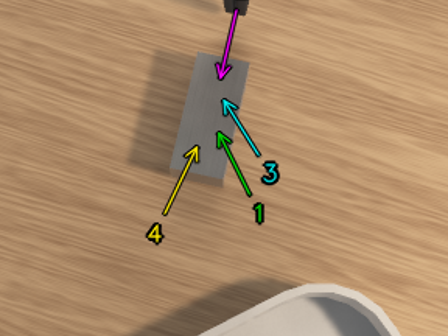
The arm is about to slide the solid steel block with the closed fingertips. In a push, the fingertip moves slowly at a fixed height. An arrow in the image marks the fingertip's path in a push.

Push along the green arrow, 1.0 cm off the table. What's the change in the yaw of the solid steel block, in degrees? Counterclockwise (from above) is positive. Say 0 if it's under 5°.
-16
